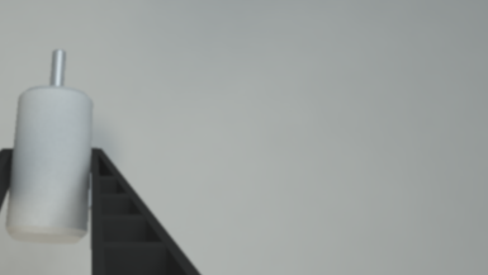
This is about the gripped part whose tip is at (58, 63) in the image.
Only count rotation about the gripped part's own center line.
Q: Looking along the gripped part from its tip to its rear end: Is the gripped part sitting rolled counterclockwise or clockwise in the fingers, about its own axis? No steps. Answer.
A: counterclockwise
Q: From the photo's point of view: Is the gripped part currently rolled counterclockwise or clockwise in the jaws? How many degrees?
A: 6 deg clockwise
